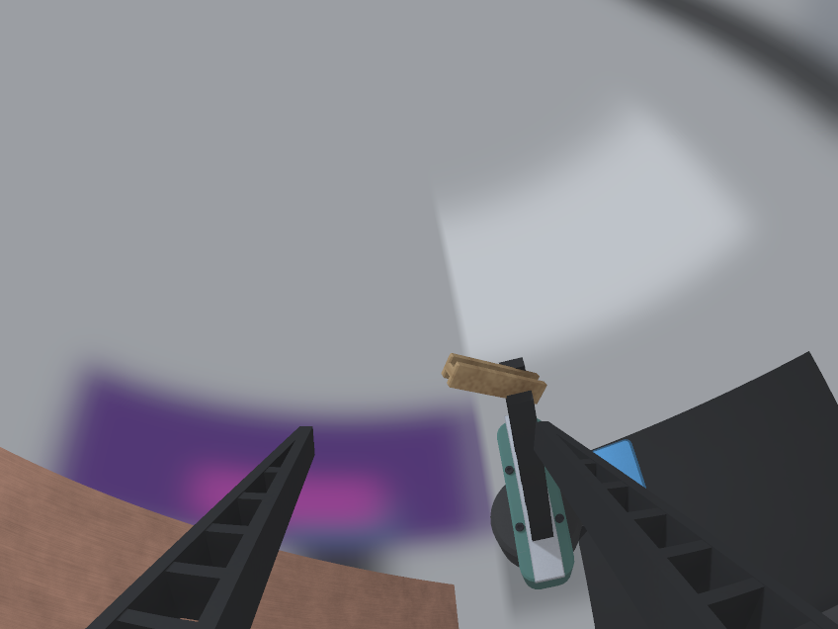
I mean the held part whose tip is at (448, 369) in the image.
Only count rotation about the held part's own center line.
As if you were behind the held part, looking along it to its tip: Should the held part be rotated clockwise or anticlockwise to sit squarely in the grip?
anticlockwise
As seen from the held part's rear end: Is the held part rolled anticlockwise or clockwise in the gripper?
clockwise
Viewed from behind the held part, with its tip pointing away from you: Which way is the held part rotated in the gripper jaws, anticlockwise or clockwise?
clockwise
